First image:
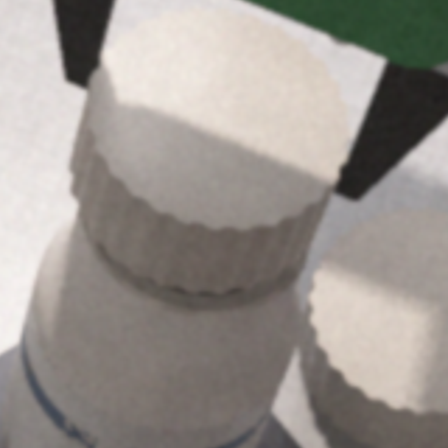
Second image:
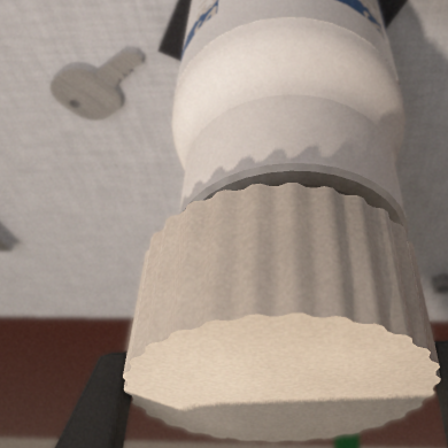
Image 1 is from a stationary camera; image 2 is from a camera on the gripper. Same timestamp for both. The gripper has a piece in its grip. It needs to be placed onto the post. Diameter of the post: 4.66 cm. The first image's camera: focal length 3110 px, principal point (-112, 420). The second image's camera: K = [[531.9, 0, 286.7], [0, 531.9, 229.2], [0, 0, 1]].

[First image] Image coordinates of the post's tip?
(198, 213)

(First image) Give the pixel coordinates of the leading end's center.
(196, 182)

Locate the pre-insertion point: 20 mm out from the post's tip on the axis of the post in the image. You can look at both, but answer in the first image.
(216, 158)

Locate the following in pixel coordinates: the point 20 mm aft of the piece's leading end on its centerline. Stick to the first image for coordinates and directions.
(215, 125)

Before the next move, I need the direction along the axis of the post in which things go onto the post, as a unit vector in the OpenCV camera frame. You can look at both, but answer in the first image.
[-0.09, 0.47, 0.88]

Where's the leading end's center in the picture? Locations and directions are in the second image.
(280, 275)

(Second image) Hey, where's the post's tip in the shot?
(292, 249)

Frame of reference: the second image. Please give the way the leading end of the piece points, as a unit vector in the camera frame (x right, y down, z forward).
[-0.02, -0.77, 0.63]

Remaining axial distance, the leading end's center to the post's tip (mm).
7 mm

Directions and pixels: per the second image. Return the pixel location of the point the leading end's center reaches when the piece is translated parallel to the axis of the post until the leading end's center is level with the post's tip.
(280, 245)

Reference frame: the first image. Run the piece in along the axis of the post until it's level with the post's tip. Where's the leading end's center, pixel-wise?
(190, 202)

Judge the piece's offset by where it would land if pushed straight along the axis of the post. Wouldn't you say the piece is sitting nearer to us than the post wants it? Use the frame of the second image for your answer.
Yes

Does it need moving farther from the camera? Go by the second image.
Yes.

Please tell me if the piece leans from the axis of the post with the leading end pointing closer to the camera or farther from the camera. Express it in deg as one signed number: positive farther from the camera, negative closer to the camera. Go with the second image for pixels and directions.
0

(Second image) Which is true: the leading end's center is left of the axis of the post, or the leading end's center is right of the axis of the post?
Left

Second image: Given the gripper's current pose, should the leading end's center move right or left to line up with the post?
Right
